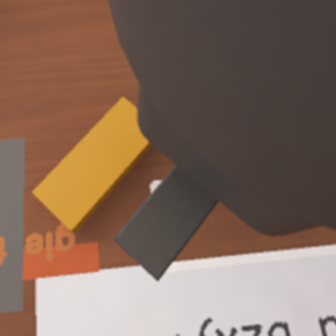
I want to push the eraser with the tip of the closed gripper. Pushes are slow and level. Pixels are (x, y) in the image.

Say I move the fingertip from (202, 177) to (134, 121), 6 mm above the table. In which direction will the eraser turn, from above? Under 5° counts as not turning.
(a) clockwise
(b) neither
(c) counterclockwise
c
